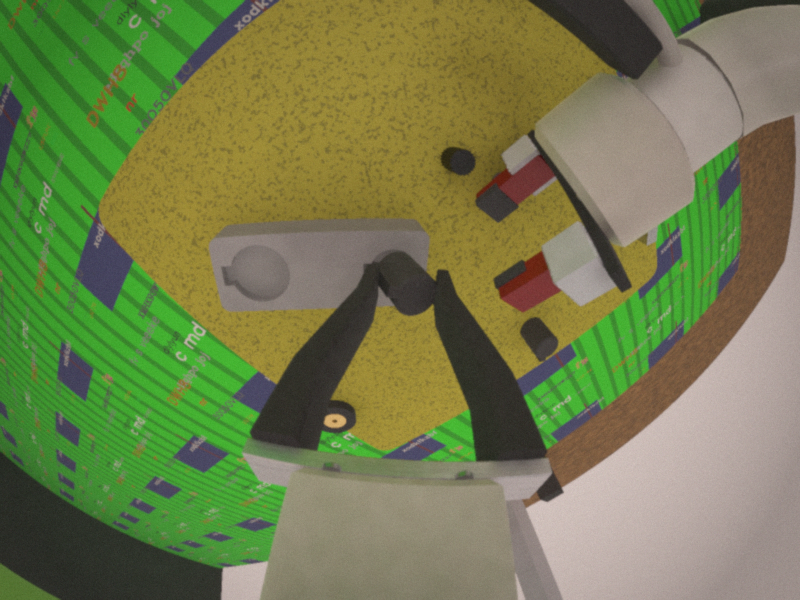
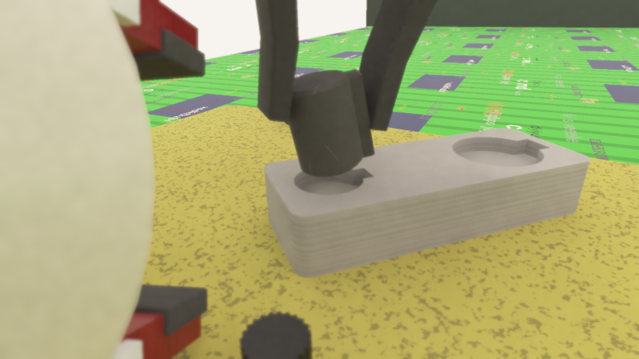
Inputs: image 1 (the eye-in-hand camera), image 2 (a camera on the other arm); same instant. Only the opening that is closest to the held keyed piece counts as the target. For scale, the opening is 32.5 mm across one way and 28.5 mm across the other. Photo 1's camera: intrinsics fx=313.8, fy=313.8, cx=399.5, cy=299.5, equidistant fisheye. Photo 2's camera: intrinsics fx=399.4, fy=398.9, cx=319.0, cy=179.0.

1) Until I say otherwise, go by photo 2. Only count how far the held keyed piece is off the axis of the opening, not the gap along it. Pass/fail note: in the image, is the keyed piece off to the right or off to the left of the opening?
Off to the right

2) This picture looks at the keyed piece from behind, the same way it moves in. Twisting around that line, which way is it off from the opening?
Clockwise.

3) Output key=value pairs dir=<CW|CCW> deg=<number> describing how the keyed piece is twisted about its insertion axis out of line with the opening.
dir=CW deg=17

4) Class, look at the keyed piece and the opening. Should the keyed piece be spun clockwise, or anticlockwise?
anticlockwise

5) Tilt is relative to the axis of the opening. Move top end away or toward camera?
away

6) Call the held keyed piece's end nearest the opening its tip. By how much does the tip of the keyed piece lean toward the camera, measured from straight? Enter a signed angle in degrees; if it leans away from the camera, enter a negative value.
-5°

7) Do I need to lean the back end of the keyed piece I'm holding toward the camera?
No.

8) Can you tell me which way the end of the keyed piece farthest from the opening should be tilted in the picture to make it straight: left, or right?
Right

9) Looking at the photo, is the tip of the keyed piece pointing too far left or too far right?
It's pointing too far right.

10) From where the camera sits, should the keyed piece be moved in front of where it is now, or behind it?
behind

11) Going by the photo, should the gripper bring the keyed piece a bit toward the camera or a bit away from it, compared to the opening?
A bit away from the camera, 4 mm.
